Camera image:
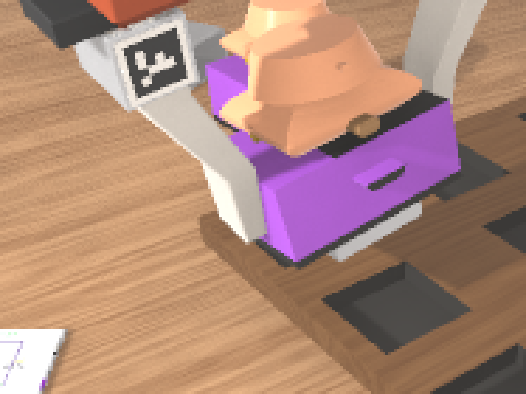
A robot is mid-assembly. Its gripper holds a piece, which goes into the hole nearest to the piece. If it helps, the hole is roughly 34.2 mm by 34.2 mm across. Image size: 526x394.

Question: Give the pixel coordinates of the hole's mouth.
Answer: (396, 304)
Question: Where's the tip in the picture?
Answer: (351, 221)
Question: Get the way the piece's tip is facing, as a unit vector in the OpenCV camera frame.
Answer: [0.15, 0.77, 0.62]
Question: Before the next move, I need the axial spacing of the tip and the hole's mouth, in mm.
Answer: 29
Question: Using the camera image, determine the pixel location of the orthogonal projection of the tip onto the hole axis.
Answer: (395, 226)
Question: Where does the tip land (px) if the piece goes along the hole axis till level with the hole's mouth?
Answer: (355, 299)
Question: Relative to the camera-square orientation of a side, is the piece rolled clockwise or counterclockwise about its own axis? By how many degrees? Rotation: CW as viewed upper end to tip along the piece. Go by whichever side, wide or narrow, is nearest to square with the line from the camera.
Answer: 28.1° counterclockwise
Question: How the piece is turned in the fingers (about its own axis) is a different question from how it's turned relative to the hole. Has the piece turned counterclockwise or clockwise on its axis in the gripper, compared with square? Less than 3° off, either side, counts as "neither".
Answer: neither
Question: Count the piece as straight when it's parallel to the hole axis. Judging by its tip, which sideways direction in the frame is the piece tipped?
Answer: Right
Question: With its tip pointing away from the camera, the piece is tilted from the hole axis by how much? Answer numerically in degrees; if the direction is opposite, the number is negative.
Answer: -1.3
